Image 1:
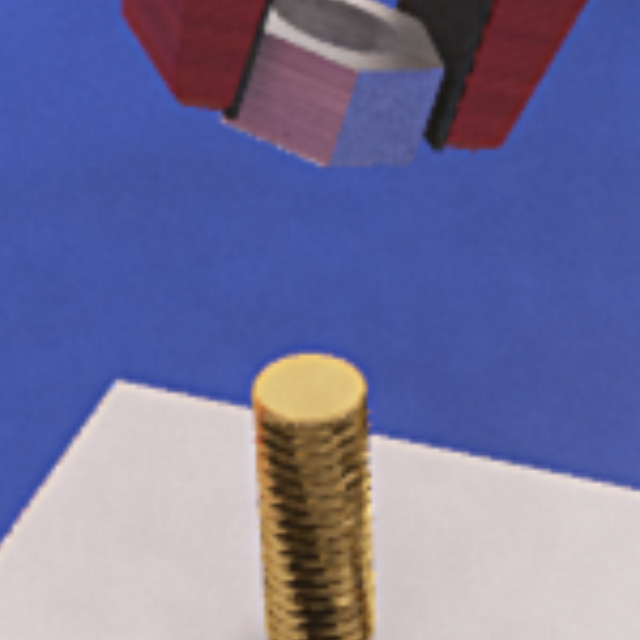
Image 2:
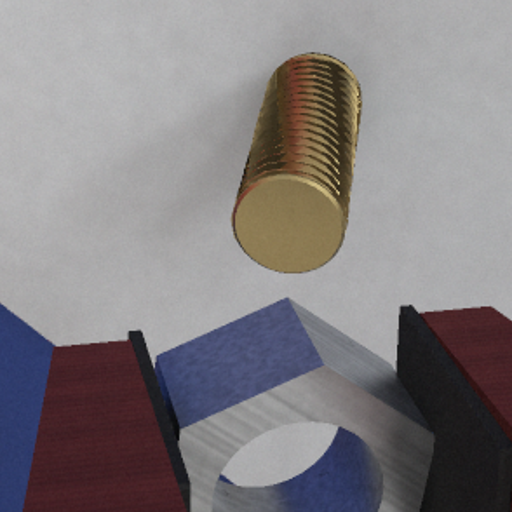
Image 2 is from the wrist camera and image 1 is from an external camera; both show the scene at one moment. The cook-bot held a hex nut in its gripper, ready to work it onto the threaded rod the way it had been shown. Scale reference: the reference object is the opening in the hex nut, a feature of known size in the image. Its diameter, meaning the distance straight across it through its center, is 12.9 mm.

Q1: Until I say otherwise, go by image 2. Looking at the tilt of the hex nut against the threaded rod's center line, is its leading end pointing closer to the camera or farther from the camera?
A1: Farther
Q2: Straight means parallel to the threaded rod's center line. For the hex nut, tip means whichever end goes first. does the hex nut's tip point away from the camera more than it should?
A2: yes
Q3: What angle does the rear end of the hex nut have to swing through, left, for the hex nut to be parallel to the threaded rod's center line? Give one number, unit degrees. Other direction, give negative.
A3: 20
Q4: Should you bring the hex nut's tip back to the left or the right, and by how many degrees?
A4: The right, 20°
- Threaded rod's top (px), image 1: (309, 386)
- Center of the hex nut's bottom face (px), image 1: (306, 118)
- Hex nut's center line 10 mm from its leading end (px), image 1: (337, 24)
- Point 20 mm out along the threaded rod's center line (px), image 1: (301, 222)
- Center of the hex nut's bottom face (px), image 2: (263, 418)
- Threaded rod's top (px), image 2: (287, 226)
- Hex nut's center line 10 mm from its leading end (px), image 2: (297, 496)
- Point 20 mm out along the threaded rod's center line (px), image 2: (265, 340)
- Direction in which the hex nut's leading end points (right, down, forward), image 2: [-0.15, -0.32, 0.94]
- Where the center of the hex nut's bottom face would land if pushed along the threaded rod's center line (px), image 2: (299, 223)
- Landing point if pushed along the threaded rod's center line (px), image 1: (319, 381)
